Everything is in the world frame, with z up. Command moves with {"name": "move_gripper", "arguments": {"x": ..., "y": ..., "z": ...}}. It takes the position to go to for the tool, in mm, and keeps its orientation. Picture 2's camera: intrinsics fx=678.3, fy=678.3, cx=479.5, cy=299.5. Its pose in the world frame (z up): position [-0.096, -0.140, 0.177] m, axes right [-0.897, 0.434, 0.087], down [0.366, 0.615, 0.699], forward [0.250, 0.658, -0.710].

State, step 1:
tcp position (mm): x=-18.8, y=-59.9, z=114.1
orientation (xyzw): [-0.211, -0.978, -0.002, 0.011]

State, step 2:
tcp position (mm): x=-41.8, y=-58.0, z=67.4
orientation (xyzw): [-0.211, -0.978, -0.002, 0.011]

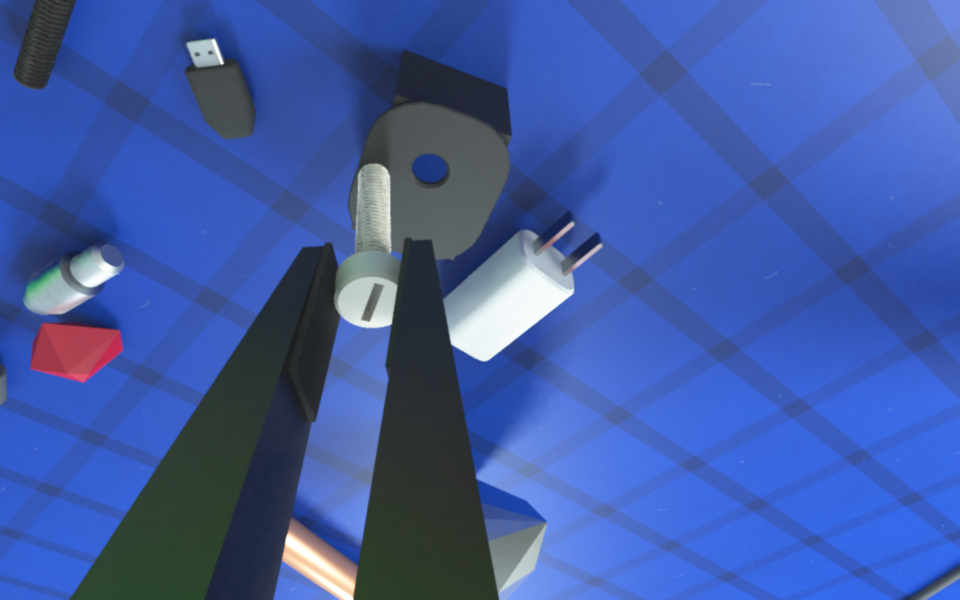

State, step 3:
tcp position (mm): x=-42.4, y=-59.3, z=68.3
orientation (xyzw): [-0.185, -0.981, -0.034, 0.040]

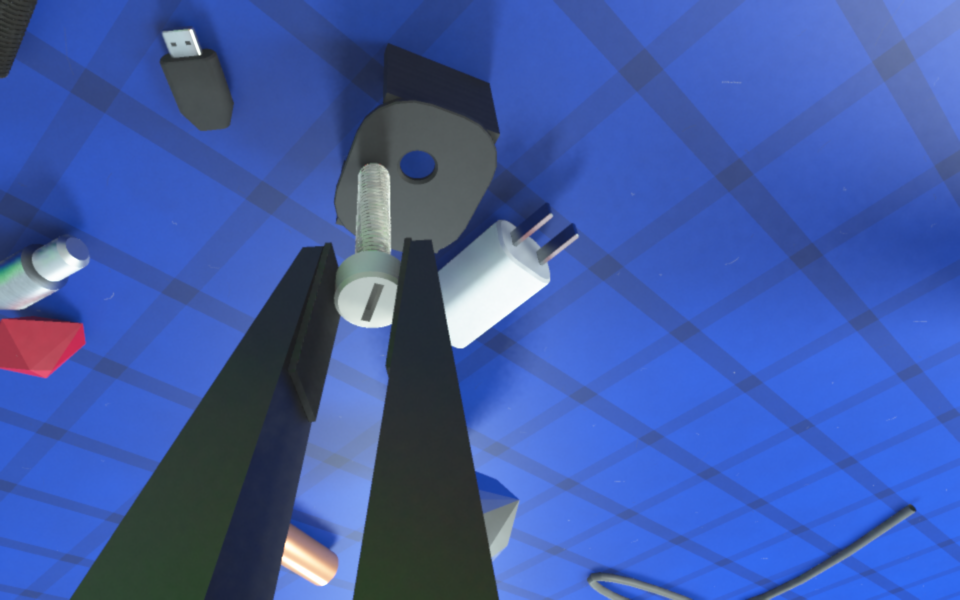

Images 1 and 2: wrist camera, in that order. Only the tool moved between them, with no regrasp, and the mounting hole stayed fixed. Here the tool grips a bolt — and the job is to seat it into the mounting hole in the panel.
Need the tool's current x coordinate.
-42.4
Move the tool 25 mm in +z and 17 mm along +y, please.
{"name": "move_gripper", "arguments": {"x": -42.4, "y": -42.3, "z": 93.3}}
